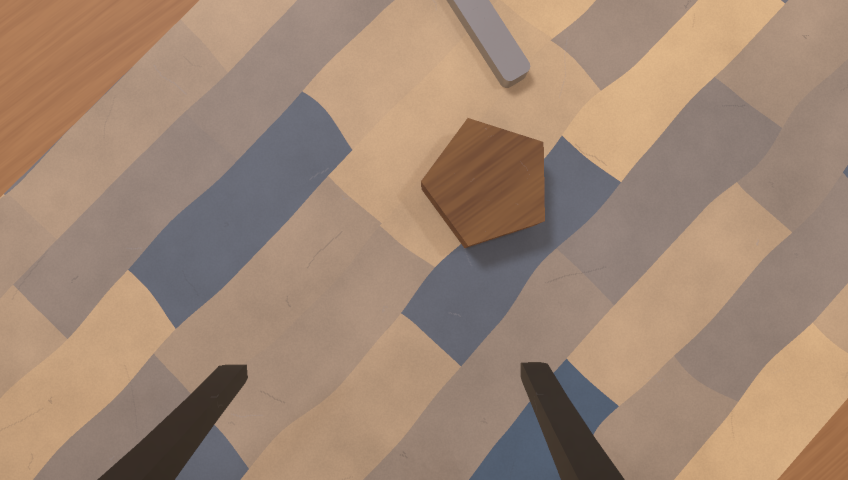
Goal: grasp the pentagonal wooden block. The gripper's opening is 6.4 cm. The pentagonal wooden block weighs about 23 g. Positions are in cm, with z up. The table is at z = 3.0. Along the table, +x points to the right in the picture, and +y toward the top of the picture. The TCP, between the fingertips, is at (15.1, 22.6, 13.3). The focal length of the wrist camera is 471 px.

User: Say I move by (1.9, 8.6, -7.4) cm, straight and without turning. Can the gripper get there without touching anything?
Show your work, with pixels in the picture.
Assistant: Path of the gripper's tip: (383, 370) to (447, 114)
Height above the table: 10.3 cm to 3.0 cm
Nothing is in the way.
Answer: Yes
